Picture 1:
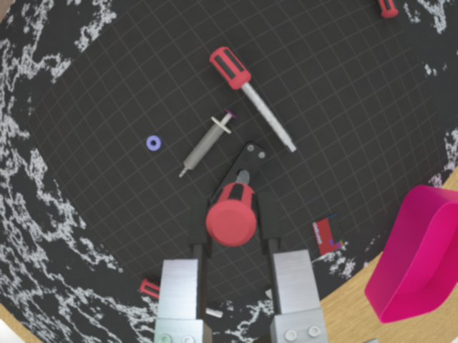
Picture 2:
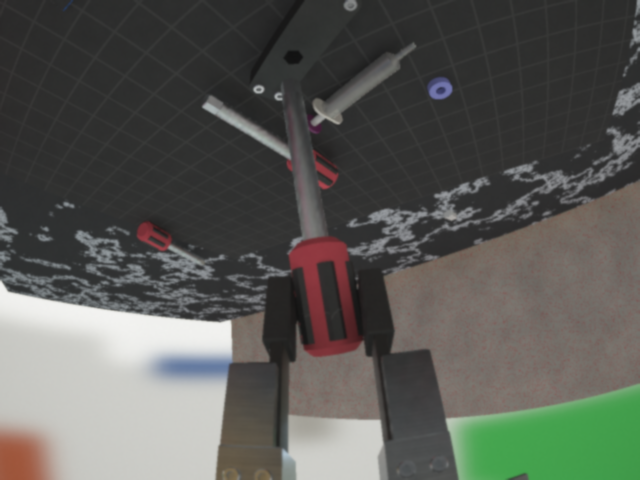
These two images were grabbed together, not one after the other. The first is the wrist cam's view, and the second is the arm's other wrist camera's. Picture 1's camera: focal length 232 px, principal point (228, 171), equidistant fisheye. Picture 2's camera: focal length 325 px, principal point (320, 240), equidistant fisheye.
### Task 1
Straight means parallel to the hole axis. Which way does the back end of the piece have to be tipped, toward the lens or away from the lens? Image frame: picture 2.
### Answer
Toward the lens
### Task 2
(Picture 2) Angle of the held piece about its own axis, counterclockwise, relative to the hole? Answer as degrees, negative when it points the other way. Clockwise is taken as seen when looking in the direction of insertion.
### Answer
18
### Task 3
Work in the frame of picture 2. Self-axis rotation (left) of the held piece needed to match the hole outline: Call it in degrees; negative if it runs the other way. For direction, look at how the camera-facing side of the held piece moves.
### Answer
-18
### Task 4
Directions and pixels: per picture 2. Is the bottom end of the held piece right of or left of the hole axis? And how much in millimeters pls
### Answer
2 mm left
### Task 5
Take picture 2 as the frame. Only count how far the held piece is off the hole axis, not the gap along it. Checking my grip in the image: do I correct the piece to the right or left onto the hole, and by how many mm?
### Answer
Right, 2 mm
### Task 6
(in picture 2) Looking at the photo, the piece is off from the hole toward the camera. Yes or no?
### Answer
No
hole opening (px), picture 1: (241, 173)
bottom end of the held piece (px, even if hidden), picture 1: (244, 174)
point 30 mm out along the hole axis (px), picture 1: (242, 182)
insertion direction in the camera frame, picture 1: [0.04, -0.27, 0.96]
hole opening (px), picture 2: (293, 57)
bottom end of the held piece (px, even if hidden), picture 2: (290, 83)
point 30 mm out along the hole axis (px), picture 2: (295, 94)
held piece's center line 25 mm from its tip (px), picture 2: (296, 122)
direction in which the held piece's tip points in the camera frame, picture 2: [-0.16, -0.95, 0.27]
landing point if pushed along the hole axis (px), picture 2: (289, 63)
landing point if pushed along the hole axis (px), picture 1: (243, 169)
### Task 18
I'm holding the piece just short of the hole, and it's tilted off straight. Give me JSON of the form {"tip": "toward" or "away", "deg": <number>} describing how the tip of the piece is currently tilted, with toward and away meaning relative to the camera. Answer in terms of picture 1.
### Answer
{"tip": "away", "deg": 6}
